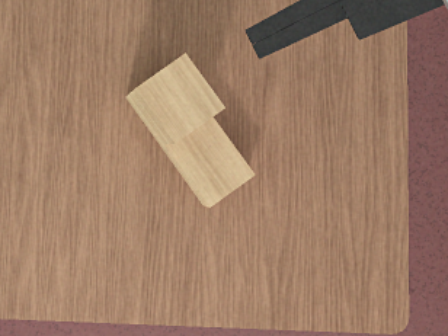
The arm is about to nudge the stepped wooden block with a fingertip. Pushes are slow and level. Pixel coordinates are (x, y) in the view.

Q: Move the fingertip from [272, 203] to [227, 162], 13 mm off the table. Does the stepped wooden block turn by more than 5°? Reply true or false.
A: false
